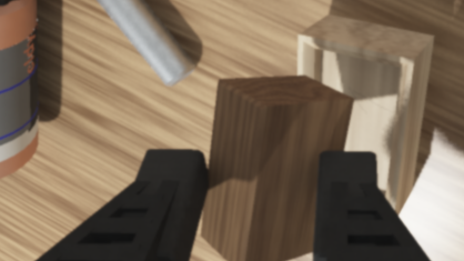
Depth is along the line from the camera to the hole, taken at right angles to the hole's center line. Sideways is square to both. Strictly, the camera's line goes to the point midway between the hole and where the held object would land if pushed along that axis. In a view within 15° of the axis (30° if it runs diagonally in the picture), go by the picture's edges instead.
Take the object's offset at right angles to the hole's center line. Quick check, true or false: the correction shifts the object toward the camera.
False

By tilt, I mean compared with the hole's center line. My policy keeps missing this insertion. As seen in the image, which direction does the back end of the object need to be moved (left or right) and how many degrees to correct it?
Right, 28 degrees

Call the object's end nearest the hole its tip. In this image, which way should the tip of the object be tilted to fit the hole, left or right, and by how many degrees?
Left, 28 degrees
